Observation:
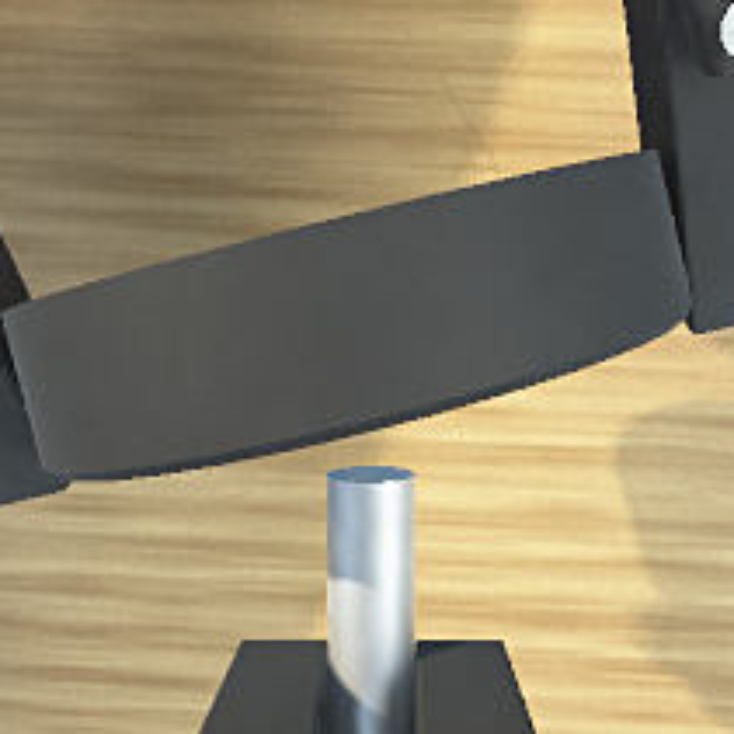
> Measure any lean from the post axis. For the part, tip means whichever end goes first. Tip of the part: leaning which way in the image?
Right
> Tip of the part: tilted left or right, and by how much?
Right by 14°
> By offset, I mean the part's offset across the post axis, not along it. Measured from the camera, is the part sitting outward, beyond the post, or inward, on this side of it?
Outward
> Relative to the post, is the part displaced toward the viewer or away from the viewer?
Away from the viewer
